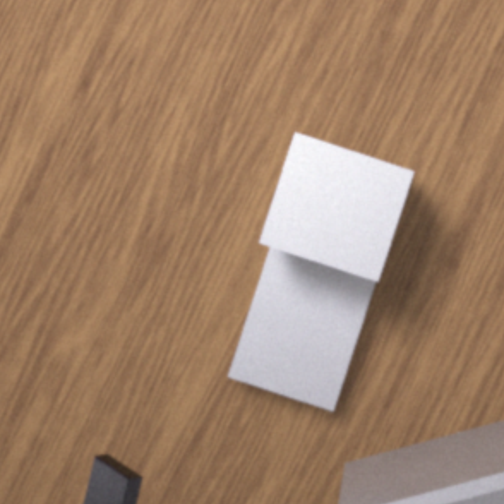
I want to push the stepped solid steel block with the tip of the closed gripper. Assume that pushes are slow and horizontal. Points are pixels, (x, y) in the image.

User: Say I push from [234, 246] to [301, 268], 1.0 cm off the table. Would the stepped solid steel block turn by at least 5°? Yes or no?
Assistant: Yes
